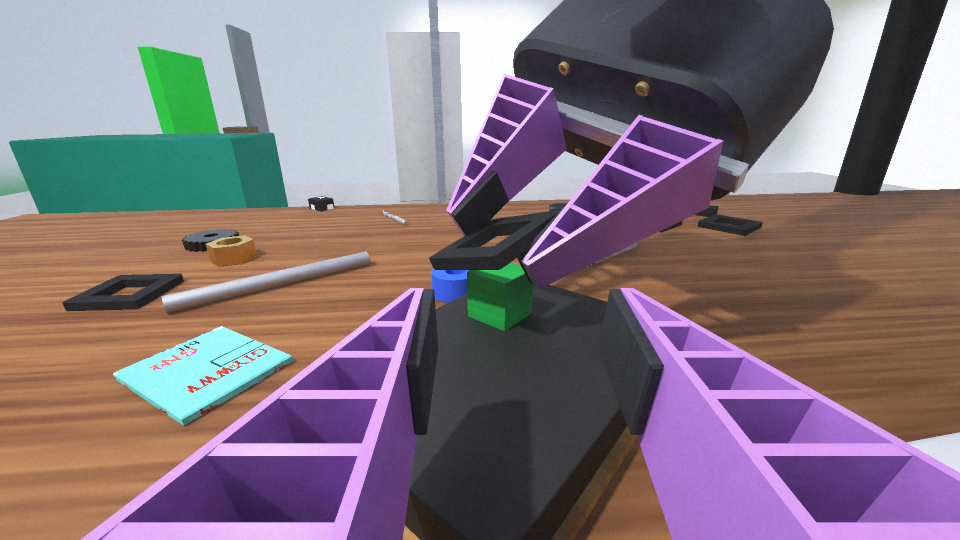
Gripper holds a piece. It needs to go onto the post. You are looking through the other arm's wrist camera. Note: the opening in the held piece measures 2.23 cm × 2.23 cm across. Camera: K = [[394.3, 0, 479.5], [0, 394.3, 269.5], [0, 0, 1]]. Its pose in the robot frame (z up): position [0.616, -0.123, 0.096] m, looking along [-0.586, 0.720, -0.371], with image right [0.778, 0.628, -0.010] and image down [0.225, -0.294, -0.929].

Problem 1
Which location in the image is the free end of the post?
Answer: (500, 270)
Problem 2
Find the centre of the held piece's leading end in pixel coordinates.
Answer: (497, 246)
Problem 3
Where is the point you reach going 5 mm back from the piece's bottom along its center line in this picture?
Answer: (493, 234)
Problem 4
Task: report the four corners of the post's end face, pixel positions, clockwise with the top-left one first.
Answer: (466, 271), (496, 258), (533, 268), (505, 283)
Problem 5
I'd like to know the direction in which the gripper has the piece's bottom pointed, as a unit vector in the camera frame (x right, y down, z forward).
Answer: [0.35, 0.88, 0.31]
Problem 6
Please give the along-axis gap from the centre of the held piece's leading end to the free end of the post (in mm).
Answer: 10 mm
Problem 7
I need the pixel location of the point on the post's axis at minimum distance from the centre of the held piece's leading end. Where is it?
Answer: (500, 245)
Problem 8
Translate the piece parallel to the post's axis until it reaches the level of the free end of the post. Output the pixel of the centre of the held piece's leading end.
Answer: (497, 271)
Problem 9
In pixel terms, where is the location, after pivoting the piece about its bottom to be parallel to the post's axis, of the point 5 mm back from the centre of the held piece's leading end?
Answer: (497, 234)
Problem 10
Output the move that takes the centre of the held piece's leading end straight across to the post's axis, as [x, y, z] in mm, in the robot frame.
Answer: [0.0, 1.9, 0.0]
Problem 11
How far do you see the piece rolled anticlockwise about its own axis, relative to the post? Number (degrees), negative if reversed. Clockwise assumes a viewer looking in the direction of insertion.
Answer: -6
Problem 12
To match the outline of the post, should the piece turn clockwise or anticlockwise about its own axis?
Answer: anticlockwise
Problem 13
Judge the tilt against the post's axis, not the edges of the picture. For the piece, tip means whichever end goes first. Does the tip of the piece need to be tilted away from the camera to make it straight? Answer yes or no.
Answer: yes
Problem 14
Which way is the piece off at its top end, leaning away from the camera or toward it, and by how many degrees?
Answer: Away from the camera, 2°
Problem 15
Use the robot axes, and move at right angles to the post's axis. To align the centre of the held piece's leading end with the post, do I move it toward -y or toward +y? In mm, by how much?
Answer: +y, 2 mm
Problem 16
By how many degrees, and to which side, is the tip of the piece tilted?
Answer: 20° to the right
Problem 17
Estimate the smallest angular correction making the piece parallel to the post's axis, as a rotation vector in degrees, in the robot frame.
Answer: [-11, 17, 0]
